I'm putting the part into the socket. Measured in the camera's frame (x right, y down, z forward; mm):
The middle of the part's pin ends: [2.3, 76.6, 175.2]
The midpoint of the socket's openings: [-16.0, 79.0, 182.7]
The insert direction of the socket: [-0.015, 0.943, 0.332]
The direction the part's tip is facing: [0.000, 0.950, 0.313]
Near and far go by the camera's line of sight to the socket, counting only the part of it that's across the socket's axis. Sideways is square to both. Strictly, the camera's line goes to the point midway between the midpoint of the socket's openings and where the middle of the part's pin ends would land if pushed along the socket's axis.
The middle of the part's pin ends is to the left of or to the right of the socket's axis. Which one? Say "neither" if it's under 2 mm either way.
Right

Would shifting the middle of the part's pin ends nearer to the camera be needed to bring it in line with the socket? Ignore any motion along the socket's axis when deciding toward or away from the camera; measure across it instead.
No

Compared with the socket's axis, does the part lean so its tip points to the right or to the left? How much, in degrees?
0.8° right

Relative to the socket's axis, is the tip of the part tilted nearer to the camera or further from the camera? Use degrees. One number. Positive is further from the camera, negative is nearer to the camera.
-1.2
